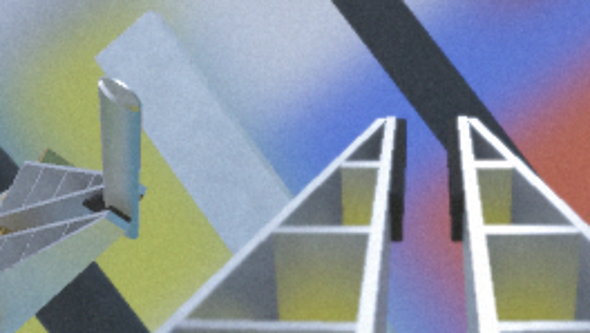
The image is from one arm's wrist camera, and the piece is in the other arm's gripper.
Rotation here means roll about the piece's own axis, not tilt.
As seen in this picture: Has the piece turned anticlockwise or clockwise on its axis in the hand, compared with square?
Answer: clockwise
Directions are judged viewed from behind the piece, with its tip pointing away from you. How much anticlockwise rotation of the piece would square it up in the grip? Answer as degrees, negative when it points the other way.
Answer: -14
